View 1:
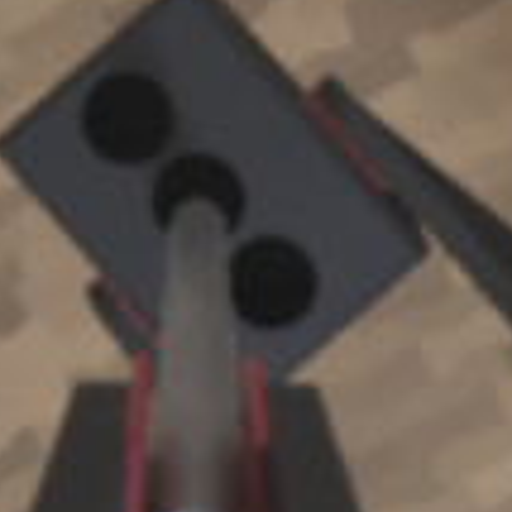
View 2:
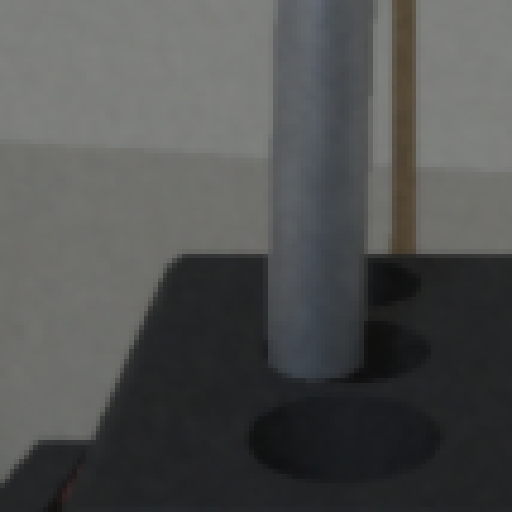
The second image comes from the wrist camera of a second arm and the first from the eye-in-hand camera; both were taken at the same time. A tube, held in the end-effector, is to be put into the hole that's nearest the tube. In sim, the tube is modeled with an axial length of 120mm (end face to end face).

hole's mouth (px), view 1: (198, 200)
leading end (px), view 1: (198, 225)
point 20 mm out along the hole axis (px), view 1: (193, 227)
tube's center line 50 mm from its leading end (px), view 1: (197, 313)
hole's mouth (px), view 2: (346, 348)
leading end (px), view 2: (315, 358)
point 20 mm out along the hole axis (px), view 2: (346, 143)
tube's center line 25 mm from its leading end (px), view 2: (322, 96)
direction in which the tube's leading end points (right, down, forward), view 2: [-0.03, 0.99, 0.14]
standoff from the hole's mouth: 0.3 mm
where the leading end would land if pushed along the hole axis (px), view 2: (315, 361)
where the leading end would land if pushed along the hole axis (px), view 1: (198, 225)
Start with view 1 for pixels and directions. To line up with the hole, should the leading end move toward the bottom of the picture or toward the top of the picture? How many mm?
up, 4.3 mm
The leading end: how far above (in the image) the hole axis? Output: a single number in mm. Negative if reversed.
-4.3
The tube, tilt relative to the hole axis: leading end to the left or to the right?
left
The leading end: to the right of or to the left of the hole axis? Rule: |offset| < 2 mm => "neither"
neither
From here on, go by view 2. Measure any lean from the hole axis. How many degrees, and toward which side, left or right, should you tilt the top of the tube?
2 degrees, left
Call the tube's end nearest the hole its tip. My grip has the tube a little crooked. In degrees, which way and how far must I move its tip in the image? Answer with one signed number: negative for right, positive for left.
-2°
